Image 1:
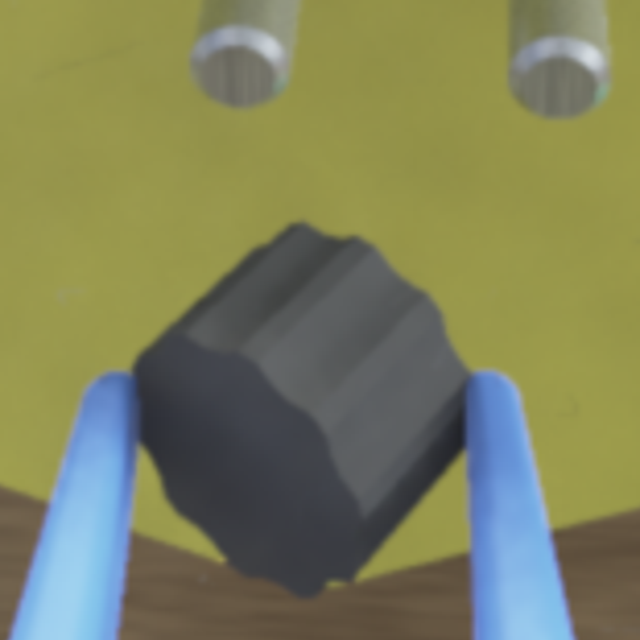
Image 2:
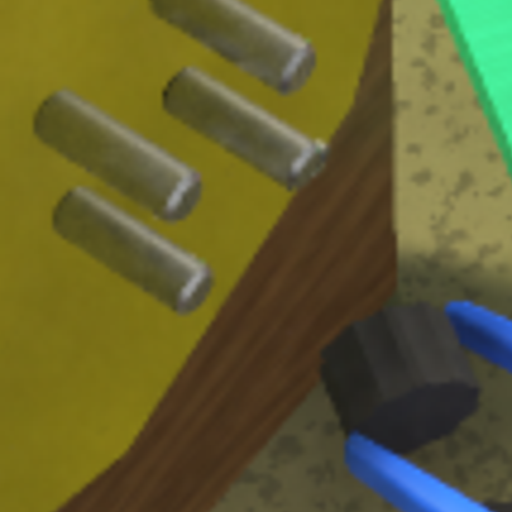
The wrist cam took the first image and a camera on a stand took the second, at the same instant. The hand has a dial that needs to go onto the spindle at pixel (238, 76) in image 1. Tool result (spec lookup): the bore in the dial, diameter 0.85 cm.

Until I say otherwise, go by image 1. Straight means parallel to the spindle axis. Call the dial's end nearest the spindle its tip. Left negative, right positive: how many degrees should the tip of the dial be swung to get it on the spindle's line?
-32°
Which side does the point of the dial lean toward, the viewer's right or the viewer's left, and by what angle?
The viewer's right, 32°
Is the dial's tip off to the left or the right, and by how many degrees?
The right, 32°
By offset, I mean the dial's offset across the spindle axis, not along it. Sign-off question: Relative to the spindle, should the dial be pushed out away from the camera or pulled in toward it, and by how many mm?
In toward the camera, 3 mm
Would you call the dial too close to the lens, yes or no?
No
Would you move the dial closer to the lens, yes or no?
Yes
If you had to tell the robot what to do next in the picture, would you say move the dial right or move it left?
I'd say move it left.
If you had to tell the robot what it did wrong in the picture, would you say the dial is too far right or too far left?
I'd say it's too far right.
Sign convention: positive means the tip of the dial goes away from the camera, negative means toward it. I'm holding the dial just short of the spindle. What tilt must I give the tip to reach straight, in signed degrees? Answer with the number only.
5
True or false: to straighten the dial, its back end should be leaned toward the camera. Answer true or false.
true
